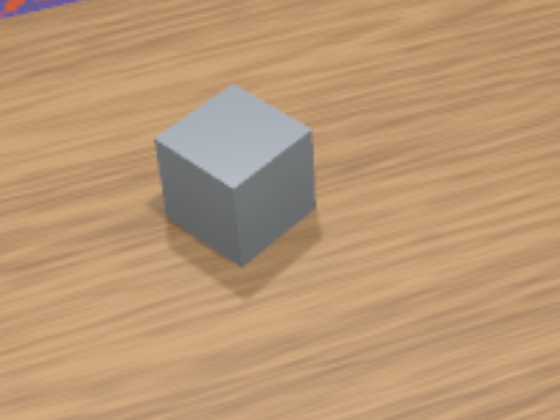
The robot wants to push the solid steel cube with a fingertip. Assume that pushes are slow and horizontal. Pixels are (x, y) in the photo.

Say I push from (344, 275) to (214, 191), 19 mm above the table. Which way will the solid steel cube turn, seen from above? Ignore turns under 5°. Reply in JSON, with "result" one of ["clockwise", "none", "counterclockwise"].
{"result": "clockwise"}
